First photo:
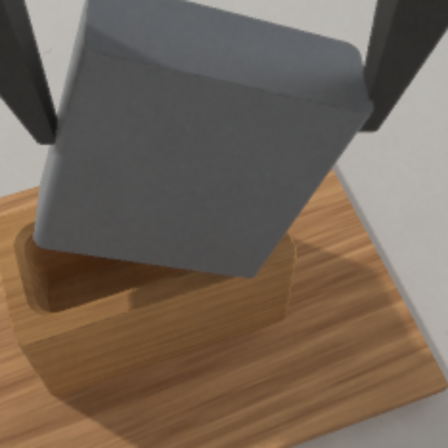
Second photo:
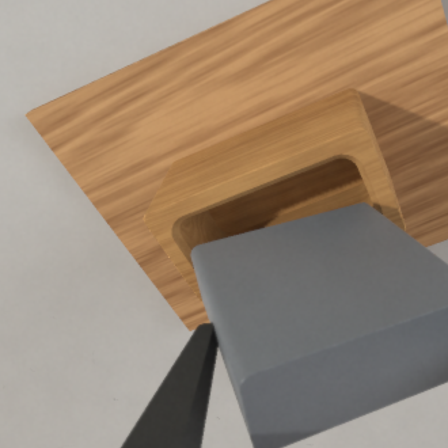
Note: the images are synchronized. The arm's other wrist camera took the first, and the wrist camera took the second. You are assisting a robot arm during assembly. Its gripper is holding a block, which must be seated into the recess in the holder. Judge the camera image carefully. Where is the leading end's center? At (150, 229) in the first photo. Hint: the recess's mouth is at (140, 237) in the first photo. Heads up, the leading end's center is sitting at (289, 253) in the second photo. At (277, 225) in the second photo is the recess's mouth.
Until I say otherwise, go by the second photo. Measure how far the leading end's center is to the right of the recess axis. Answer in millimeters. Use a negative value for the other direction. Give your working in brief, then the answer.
Leading end at (289, 253), recess at (277, 225)
Gap along the axis ≈ 10.3 mm
Pushed straight in, it lands at (290, 235)
Its miss has a component of 13.7 px right
Scale that way ≈ 3.27 px/mm
Offset = 13.7 / 3.27 = 4.2 mm
Final answer: +4.2
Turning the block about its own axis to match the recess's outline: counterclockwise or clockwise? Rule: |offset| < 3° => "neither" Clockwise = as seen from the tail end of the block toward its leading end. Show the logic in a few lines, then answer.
Across its leading end, its midline runs from (196, 279) to (372, 230)
Matched to the recess, that would run from (207, 302) to (366, 206)
So it's rolled about 18° clockwise
Final answer: counterclockwise
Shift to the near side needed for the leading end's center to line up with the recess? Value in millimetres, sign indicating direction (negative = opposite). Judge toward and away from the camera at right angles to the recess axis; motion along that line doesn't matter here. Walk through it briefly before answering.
The second photo: leading end at (289, 253), recess at (277, 225)
The first photo: leading end at (150, 229), recess at (140, 237)
Let g be the gap along the axis, d the offset away from the second photo's camera, and s the offset to the right in the second photo
s ≈ 4.2 mm
In the second photo it looks 7.8 mm out along the axis: 0.51 g + 0.86 d - 0.02 s = 7.8
In the first photo it looks 1.4 mm out along the axis: 0.51 g - 0.8 d - 0.32 s = 1.4
Solving: g = 10.2 mm, d = 3.1 mm
Final answer: +3.1
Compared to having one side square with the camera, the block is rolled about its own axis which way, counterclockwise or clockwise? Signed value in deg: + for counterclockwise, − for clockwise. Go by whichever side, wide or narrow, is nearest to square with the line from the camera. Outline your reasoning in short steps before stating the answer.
Across its leading end, its midline runs from (196, 279) to (372, 230)
Square to the camera, that would run from (213, 309) to (362, 198)
So it's rolled about 24° clockwise
Final answer: -24
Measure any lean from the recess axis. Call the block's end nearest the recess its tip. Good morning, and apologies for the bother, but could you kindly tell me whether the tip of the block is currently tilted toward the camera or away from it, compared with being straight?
Away
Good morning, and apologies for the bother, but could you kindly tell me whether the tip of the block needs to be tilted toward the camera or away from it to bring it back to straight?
Toward
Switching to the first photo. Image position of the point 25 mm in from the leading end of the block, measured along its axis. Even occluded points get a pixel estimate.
(181, 163)
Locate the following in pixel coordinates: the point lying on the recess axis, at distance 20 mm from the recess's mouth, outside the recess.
(131, 194)
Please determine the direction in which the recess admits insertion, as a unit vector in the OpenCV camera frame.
[0.02, 0.51, 0.86]
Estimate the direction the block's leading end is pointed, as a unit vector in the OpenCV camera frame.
[-0.33, 0.57, 0.75]
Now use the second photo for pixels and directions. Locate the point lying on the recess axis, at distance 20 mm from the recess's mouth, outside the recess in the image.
(273, 262)
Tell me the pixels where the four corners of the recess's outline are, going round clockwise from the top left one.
(171, 226), (352, 155), (380, 223), (212, 285)
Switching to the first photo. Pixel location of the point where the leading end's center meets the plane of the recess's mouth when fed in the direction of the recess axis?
(154, 250)
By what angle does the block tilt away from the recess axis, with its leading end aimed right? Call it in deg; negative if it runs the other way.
-21
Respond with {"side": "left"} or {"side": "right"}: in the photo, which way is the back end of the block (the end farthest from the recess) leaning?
{"side": "right"}
